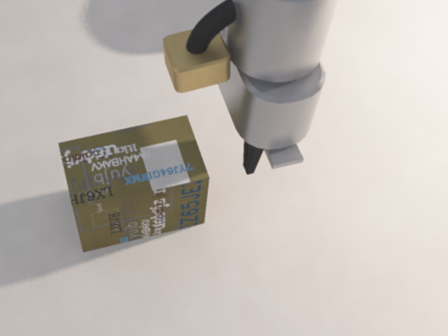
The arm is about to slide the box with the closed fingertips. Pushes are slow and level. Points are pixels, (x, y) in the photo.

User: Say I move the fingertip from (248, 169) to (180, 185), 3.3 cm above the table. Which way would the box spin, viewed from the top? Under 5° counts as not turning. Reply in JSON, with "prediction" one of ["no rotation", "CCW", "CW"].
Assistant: {"prediction": "no rotation"}
